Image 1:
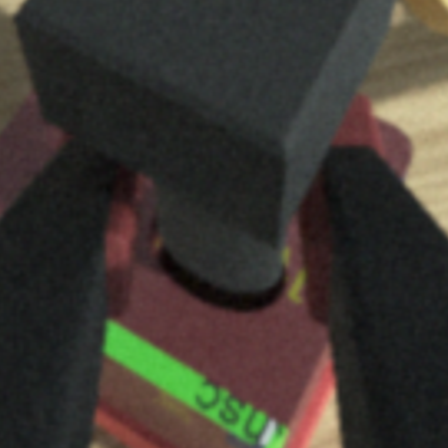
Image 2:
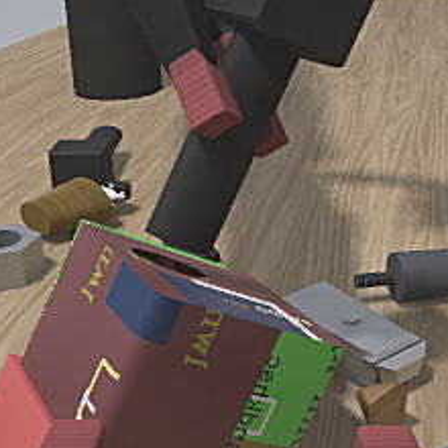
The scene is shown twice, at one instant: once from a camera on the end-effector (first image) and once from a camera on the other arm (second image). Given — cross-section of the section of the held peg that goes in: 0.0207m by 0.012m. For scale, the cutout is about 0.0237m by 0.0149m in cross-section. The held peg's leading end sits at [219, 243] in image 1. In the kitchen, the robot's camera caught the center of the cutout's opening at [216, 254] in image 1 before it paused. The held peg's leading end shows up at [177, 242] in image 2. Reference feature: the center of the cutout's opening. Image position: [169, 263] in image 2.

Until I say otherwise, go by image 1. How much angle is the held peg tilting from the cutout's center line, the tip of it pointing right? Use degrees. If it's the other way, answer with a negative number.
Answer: 0.2

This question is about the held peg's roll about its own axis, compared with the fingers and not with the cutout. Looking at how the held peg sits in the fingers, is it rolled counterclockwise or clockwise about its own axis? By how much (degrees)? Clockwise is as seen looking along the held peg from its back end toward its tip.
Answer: Clockwise, 27.9°

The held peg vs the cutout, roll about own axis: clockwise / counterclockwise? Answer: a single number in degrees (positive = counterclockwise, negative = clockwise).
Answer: 0.0

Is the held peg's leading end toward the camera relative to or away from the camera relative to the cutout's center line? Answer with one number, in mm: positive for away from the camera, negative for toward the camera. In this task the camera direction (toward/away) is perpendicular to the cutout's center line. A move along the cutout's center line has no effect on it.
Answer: -0.1

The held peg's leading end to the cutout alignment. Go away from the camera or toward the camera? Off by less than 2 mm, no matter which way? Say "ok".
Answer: ok

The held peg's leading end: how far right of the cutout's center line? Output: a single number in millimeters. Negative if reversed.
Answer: 0.4
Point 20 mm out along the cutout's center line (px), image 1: [216, 211]
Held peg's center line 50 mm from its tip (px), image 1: [219, 108]
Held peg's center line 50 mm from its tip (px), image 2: [255, 70]
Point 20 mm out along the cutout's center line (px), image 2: [199, 196]
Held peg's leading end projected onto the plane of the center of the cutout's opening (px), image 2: [168, 263]
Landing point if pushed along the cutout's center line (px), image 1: [219, 255]
